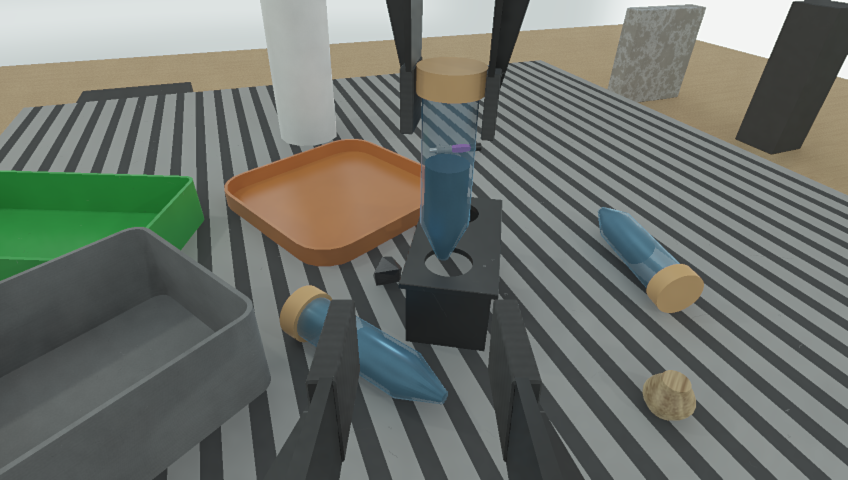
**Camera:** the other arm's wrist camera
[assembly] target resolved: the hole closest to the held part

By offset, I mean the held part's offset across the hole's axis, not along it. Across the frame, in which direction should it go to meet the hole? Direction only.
right
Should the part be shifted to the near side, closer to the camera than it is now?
No
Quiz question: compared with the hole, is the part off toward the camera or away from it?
Toward it
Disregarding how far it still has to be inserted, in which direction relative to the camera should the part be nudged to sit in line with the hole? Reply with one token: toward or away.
away
